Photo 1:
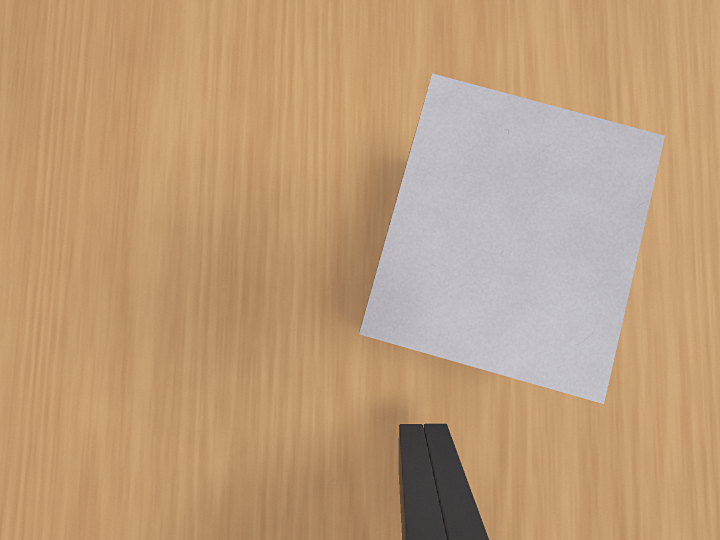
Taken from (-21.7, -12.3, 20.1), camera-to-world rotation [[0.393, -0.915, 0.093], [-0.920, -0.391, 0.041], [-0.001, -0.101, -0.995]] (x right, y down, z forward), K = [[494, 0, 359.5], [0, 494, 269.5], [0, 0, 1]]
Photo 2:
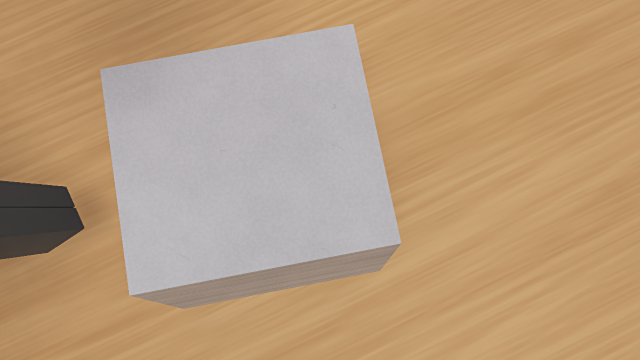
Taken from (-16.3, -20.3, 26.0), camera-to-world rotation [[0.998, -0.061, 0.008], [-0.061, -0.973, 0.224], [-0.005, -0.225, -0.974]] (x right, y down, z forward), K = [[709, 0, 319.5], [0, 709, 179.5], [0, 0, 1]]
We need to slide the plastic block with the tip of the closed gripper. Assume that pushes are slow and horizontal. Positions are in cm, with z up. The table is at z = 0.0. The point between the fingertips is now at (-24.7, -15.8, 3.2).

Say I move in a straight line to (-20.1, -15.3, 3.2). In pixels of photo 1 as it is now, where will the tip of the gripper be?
(460, 310)

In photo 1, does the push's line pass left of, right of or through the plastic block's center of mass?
Through it

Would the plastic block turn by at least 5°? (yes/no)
no

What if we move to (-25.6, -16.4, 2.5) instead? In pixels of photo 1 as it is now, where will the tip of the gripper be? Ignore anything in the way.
(424, 472)

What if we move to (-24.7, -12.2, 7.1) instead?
(311, 428)

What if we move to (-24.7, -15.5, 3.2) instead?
(413, 442)

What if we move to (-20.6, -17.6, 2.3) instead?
(509, 348)

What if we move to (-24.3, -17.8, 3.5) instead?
(483, 460)

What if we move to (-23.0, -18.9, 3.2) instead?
(529, 434)
